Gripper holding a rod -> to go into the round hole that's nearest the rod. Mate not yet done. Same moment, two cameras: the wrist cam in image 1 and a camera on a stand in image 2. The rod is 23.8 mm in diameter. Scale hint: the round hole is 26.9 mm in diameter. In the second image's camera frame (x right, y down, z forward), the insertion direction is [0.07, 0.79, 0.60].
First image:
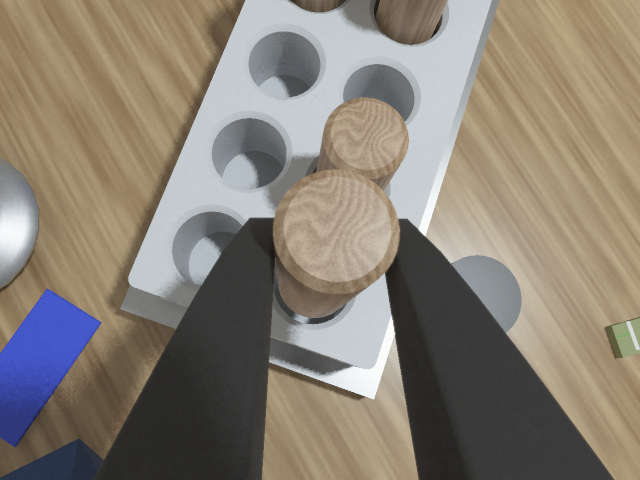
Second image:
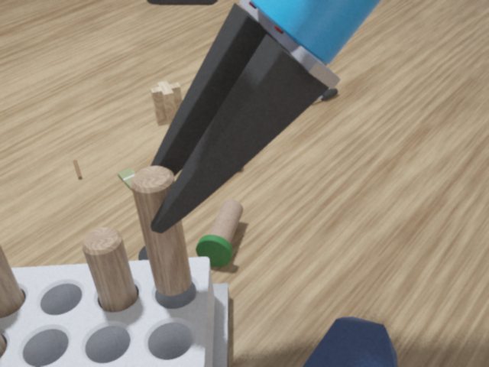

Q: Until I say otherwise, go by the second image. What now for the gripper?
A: It's lined up and straight, so push it straight in.

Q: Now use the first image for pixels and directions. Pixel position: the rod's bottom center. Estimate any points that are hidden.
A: [314, 282]

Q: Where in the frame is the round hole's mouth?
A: [313, 284]

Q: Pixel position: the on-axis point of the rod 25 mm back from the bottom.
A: [318, 272]

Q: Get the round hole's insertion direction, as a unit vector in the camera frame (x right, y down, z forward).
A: [-0.06, 0.19, 0.98]

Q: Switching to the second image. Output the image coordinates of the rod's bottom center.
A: [173, 283]

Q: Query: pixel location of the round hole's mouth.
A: [175, 290]

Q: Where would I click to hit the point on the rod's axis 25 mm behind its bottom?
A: [168, 255]

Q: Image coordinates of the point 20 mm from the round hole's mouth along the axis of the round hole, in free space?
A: [170, 268]

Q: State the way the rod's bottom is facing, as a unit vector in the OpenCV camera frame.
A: [0.07, 0.79, 0.60]

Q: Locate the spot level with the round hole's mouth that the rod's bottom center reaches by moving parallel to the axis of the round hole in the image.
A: [175, 290]

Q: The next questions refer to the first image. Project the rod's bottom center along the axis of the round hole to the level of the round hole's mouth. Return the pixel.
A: [313, 284]
